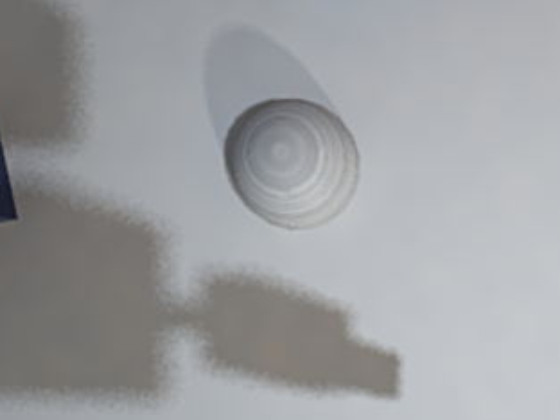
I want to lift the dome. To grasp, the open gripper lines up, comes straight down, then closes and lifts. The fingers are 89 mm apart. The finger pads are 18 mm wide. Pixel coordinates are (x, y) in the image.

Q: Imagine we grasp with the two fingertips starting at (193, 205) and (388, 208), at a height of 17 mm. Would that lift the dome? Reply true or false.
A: false
